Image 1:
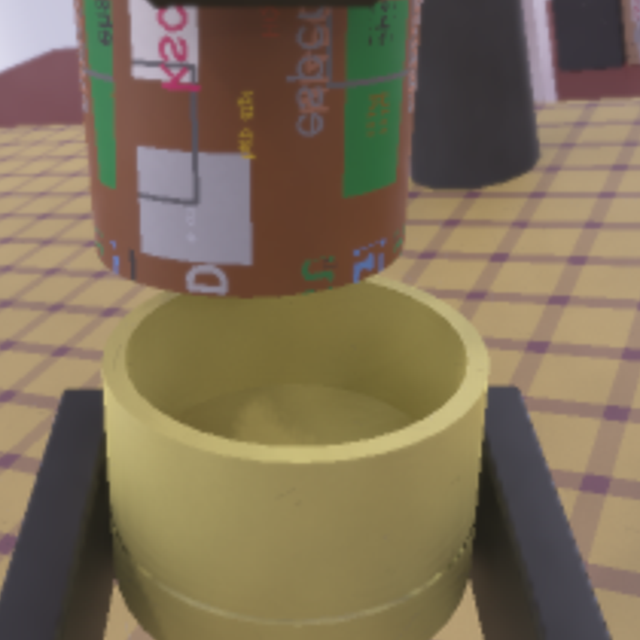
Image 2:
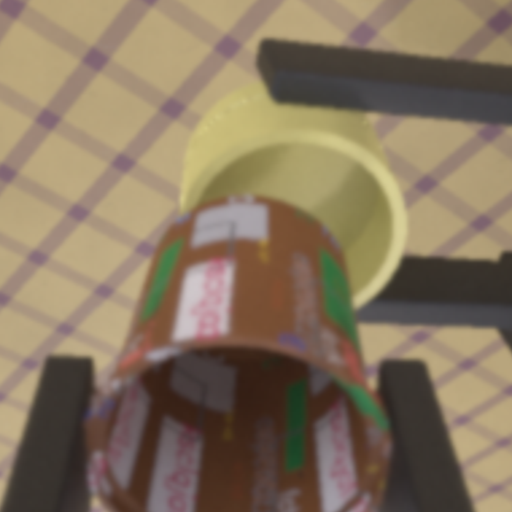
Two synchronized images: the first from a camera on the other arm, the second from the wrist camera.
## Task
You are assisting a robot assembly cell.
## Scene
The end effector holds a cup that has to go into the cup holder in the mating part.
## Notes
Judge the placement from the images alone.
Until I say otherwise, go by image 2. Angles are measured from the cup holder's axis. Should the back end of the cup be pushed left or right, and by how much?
Right, 4°

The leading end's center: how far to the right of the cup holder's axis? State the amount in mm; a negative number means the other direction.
-7.7

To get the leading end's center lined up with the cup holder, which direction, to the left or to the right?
right

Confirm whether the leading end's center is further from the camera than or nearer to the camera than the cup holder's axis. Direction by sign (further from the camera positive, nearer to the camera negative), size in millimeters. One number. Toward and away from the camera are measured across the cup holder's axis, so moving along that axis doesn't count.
2.8

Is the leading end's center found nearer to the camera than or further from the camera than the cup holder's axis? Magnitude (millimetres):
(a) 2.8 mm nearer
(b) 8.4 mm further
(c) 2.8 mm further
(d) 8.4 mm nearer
c

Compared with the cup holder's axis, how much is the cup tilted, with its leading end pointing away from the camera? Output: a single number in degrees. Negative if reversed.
0
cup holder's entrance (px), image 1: (296, 345)
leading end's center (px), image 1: (251, 238)
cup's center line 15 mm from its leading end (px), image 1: (250, 94)
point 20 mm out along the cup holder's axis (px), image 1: (300, 153)
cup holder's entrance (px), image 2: (292, 234)
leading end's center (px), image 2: (248, 282)
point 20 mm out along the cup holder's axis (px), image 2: (302, 306)
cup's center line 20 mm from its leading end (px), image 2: (243, 366)
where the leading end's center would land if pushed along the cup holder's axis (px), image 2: (247, 253)
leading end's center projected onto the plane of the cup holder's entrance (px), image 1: (251, 313)
